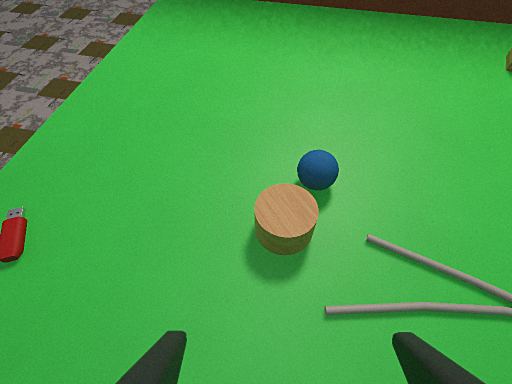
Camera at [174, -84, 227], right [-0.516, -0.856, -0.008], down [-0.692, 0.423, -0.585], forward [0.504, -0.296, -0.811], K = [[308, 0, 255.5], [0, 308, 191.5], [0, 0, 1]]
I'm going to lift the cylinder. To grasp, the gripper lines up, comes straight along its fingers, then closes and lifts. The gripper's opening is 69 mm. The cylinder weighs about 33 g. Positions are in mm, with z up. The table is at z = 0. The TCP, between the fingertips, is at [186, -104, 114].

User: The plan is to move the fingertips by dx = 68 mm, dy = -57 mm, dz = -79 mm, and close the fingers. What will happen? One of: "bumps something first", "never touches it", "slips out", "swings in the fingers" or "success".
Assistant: never touches it
